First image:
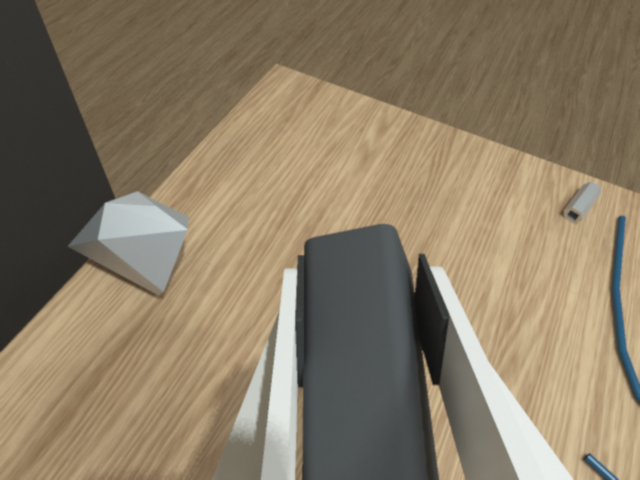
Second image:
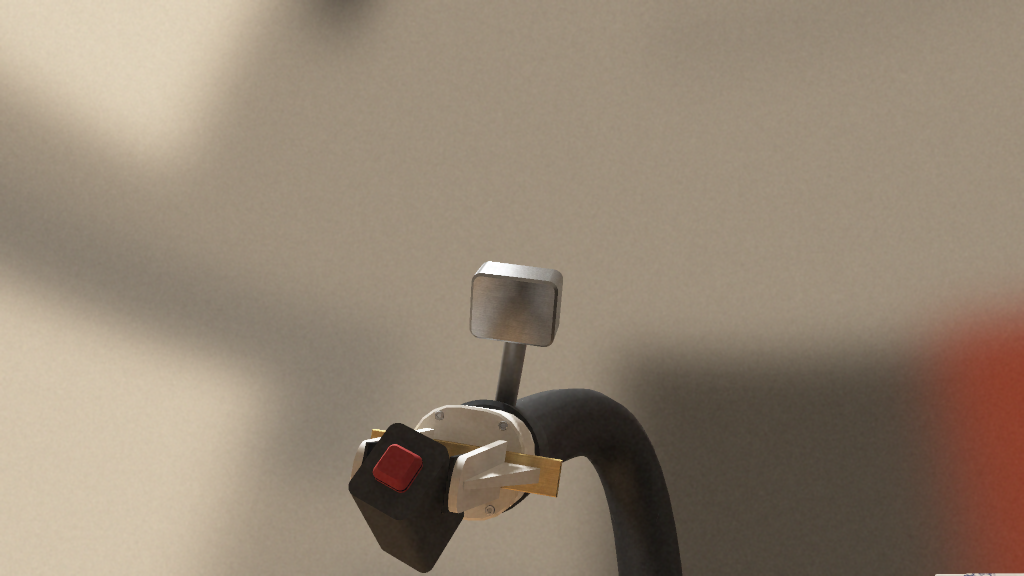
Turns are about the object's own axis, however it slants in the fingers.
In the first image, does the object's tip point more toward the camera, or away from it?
away
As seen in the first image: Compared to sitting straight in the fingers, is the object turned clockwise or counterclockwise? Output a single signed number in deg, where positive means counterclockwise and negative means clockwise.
18.6
